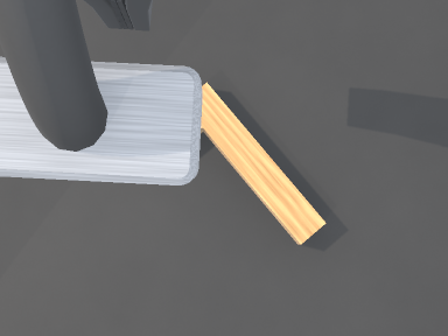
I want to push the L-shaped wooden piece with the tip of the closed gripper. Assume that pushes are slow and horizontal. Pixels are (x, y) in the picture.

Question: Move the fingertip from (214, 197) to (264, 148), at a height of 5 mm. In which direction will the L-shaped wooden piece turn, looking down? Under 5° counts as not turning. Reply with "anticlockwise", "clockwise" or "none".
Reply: anticlockwise
